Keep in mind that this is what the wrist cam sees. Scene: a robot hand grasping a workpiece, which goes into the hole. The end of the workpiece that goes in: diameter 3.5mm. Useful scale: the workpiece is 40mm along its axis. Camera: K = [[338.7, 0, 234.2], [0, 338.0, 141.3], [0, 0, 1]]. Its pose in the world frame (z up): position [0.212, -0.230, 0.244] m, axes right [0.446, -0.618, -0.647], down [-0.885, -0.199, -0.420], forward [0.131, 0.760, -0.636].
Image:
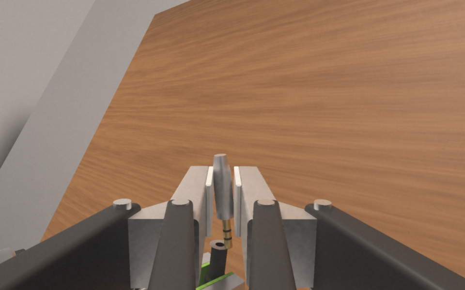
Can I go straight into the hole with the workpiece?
Not yet. Swing the workpiece's back end 11 degrees to the right, pivoting on its tip. Move the workpiece 3.8 mm to the left and 2.7 mm further from the camera. Then guide it straight in.
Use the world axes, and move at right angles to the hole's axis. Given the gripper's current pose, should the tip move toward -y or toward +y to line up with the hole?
+y
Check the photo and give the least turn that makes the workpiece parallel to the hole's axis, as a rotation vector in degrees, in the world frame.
[3, 9, -6]
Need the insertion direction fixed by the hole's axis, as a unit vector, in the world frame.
[-0.90, 0.00, -0.44]
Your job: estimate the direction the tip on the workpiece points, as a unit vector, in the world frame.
[-0.81, -0.12, -0.57]
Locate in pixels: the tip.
(228, 247)
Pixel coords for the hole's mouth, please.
(219, 244)
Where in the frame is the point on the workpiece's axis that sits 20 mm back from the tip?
(224, 202)
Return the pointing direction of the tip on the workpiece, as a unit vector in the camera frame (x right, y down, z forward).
[0.08, 0.98, 0.16]
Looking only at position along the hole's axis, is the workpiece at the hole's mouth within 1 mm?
yes
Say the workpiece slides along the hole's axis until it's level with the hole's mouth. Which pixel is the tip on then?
(228, 248)
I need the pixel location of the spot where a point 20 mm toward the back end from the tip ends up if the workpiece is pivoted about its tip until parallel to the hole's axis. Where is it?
(234, 202)
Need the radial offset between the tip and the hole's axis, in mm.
4.7 mm
